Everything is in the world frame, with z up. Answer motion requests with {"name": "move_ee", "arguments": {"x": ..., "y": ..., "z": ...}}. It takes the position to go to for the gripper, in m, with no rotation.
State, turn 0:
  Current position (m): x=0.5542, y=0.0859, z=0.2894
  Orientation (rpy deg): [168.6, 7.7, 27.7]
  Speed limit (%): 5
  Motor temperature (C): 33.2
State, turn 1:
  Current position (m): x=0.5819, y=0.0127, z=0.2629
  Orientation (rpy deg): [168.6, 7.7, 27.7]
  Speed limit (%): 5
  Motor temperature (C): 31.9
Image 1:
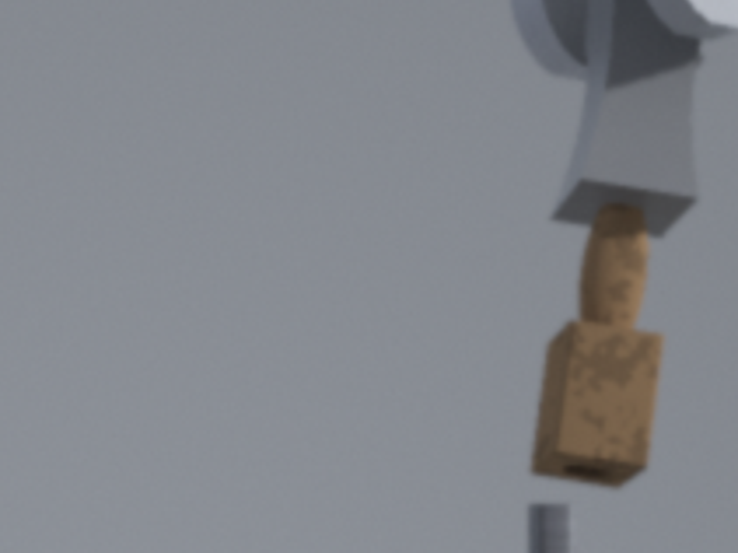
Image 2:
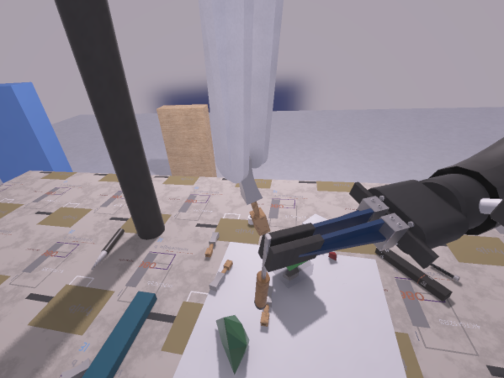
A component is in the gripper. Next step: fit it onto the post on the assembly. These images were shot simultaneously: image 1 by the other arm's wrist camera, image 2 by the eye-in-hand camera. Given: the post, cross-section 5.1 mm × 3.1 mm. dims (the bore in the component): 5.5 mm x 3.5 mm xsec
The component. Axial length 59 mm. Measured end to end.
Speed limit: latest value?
5%
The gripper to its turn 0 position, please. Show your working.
Now at x=0.5819, y=0.0127, z=0.2629
Move by x=-0.0277, y=0.0732, z=0.0265
x: 0.5819 - 0.0277 = 0.5542
y: 0.0127 + 0.0732 = 0.0859
z: 0.2629 + 0.0265 = 0.2894
So: {"name": "move_ee", "arguments": {"x": 0.5542, "y": 0.0859, "z": 0.2894}}
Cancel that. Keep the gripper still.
{"name": "move_ee", "arguments": {"x": 0.5819, "y": 0.0127, "z": 0.2629}}
